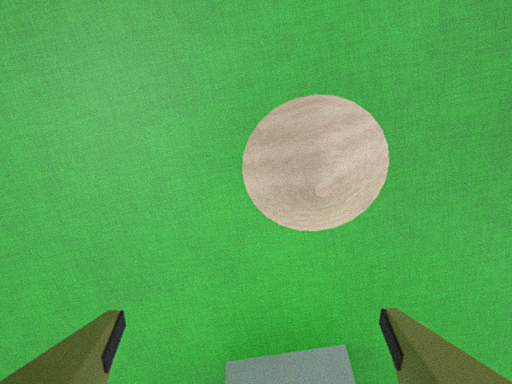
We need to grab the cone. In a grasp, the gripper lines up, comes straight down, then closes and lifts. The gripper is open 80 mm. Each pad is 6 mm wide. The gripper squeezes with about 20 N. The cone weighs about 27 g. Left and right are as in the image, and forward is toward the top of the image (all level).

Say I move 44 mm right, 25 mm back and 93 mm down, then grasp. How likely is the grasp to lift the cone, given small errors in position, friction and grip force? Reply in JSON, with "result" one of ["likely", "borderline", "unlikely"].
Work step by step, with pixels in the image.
Open fingertips: [260, 232] and [407, 231]
Their height above the table: 8 mm
Way in: clear.
Between the pads: nothing. They close 2 mm short of it.
Answer: {"result": "unlikely"}
